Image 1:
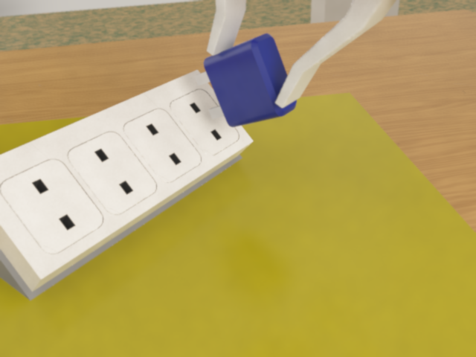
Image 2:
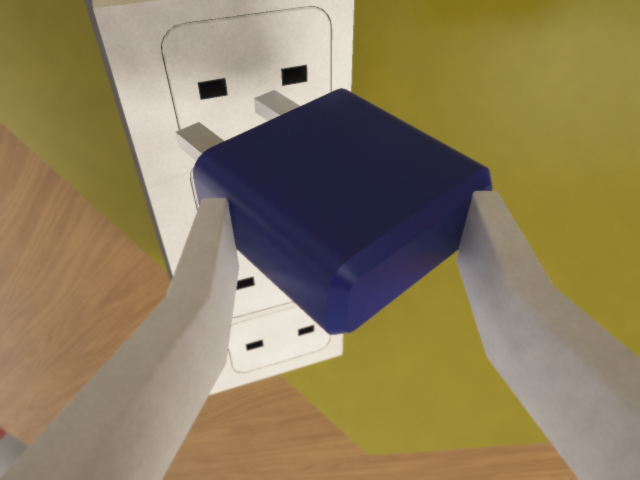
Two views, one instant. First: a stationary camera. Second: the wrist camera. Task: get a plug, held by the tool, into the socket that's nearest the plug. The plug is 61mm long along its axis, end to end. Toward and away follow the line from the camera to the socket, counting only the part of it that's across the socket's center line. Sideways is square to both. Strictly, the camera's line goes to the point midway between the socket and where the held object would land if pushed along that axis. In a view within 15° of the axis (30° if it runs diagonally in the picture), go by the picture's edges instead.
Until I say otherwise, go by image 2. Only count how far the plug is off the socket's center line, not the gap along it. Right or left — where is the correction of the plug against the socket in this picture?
Right
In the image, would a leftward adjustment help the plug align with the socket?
No
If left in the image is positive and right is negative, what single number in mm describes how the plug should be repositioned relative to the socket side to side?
-9.9 mm
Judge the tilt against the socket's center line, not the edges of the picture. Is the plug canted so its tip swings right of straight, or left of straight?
Left
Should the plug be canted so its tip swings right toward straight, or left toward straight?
Right
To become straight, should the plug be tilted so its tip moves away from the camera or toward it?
It should be tilted so its tip moves away from the camera.
